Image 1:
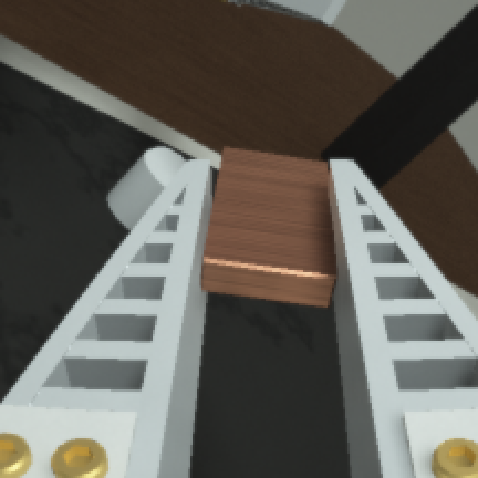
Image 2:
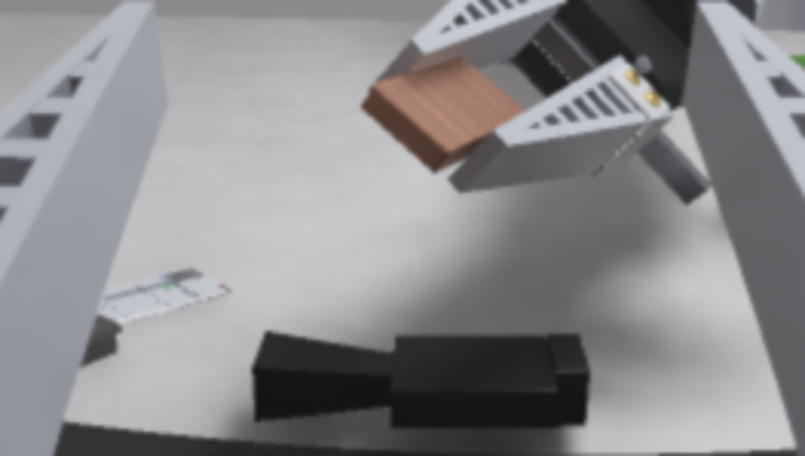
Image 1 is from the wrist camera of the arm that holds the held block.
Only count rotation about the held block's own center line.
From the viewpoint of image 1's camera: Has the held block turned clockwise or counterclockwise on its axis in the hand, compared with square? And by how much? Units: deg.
9° clockwise
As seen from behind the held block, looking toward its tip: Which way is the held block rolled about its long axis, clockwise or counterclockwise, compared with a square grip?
clockwise
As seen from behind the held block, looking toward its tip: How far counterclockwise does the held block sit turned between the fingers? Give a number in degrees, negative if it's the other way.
-9
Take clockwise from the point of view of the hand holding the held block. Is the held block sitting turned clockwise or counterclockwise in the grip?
clockwise
